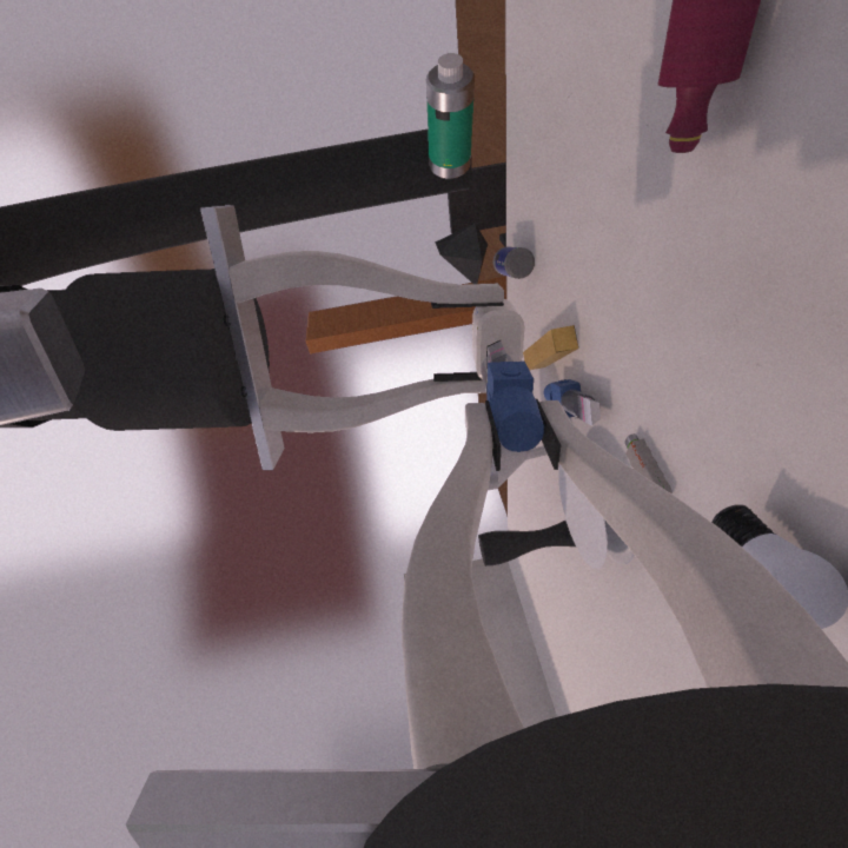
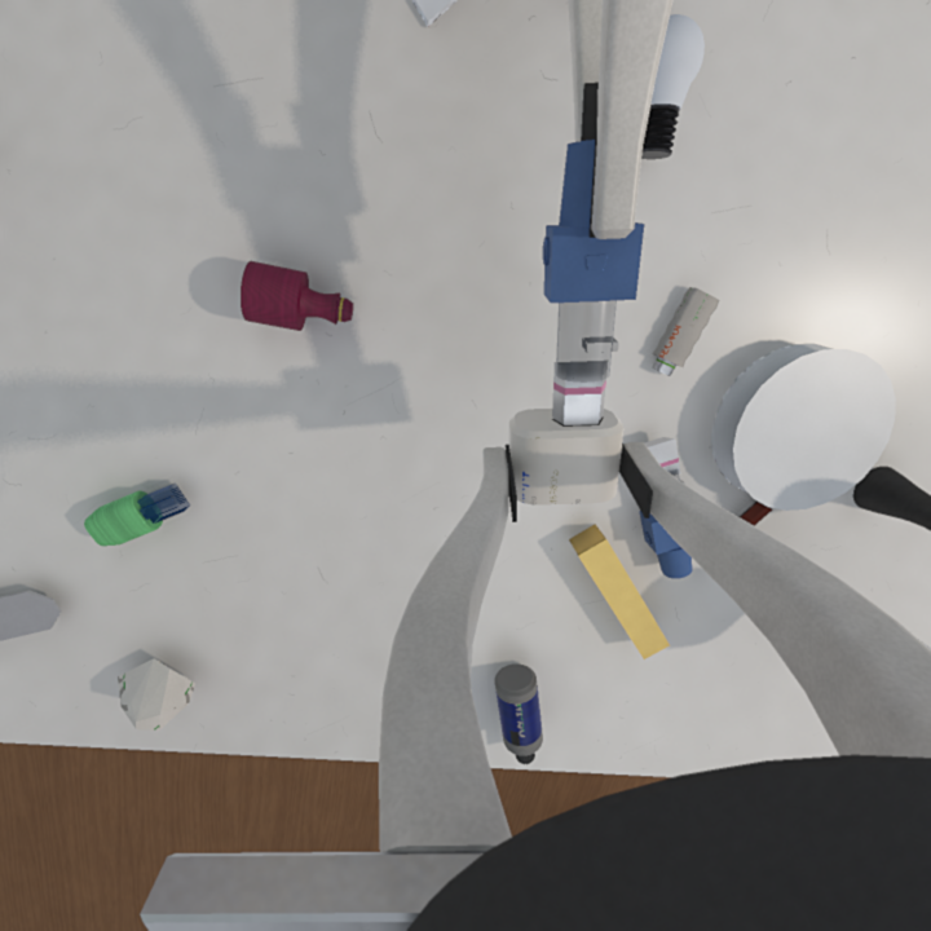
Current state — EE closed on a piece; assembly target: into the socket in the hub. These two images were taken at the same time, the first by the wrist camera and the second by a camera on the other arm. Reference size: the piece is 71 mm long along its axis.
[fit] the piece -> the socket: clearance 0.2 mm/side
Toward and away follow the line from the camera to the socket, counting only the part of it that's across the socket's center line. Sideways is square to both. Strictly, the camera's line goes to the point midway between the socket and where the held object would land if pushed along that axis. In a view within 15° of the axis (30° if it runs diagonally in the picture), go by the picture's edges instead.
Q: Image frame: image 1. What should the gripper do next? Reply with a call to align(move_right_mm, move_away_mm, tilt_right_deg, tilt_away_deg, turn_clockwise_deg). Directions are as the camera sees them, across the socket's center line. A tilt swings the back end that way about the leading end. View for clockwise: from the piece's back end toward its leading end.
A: align(0.0, 0.0, 0, 0, 0)
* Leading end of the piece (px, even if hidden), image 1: (493, 357)
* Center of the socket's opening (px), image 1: (493, 357)
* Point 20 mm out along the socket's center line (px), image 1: (499, 373)
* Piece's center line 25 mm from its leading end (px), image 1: (500, 377)
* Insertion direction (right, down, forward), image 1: [0.01, -0.46, 0.89]
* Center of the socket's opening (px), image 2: (579, 421)
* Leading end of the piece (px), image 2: (579, 421)
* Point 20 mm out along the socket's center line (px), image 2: (583, 356)
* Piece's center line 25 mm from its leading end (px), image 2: (584, 338)
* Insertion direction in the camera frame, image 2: [0.04, 0.88, 0.47]
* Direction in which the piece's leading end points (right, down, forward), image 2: [0.04, 0.88, 0.47]
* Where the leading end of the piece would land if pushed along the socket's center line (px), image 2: (579, 421)
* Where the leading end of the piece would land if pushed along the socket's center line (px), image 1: (493, 357)
